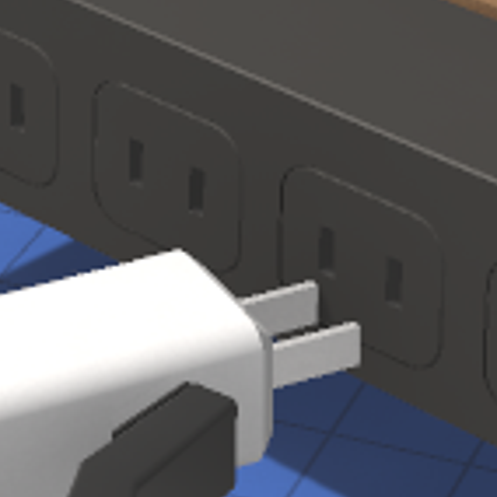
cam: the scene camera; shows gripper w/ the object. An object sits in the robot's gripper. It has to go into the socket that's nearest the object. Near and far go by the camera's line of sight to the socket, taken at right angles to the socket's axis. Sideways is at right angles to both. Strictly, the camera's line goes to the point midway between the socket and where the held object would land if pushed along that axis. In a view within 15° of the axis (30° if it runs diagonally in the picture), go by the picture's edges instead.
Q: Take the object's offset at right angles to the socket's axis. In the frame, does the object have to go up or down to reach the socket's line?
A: It has to go up in the frame.
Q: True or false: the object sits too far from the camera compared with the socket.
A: True
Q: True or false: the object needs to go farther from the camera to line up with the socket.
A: False
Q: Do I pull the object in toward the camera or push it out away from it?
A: Pull it in toward the camera, 7.2 mm.
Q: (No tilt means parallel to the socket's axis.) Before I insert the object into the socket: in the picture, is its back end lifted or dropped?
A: Lifted
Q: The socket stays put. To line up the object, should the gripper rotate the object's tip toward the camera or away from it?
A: Rotate the tip 16° away from the camera.
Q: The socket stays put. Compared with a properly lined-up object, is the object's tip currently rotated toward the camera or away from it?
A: The tip is rotated 16° toward the camera.
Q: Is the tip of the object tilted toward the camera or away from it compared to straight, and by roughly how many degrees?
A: Toward the camera, 16°
